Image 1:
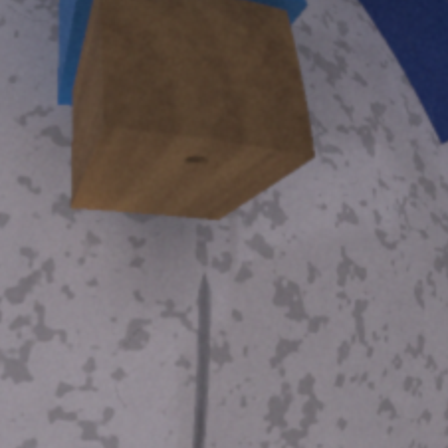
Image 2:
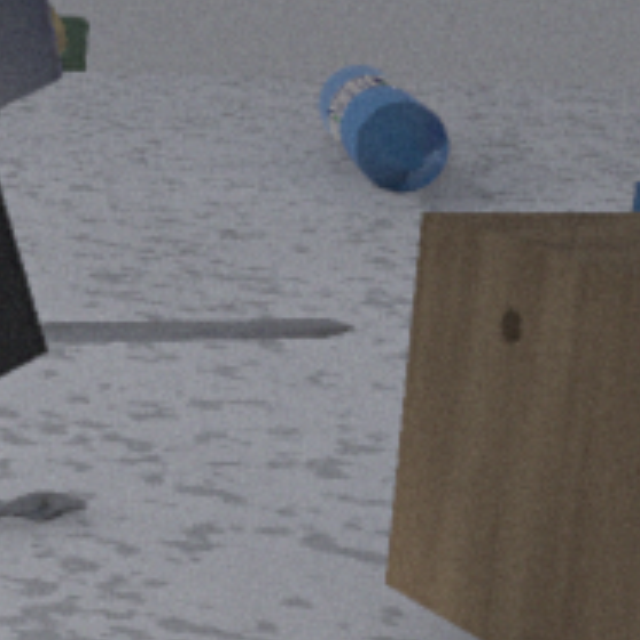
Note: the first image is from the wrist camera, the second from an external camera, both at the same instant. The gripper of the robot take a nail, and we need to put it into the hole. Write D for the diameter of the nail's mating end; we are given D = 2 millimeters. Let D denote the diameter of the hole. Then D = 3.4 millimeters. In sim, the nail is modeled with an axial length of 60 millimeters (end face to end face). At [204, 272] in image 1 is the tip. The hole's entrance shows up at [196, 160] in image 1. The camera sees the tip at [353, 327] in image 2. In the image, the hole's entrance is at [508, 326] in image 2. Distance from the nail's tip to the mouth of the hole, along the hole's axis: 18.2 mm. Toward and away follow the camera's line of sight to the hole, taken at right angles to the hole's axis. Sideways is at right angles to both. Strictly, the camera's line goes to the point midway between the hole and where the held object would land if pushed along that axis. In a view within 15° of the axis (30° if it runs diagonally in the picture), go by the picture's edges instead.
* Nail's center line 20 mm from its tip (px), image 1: [201, 405]
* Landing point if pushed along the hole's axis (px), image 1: [200, 160]
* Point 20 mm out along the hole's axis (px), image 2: [333, 329]
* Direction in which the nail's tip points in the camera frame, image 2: [0.93, 0.01, 0.38]
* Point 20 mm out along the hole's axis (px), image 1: [199, 284]
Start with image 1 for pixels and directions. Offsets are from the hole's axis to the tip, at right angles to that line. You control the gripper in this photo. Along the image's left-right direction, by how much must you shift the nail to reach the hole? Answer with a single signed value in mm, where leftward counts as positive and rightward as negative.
+0.7 mm
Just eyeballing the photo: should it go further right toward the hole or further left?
It should go further left.
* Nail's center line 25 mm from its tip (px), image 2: [116, 332]
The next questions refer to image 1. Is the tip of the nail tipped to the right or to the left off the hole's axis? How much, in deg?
0°
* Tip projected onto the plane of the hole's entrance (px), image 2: [513, 324]
